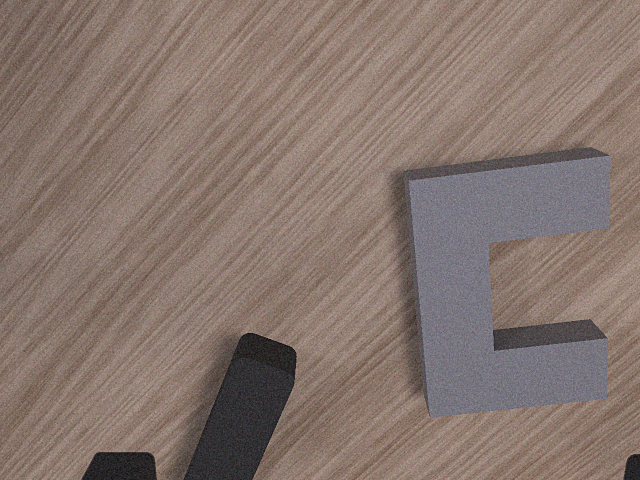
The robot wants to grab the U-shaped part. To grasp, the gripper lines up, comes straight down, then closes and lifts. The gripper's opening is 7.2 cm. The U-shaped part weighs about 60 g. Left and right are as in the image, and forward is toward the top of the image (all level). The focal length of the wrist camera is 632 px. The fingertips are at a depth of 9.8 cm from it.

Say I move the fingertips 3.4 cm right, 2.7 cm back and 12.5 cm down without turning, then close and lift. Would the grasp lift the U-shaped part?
Yes

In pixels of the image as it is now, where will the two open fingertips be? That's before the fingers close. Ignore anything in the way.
(346, 303) and (548, 304)

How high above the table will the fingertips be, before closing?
1.1 cm
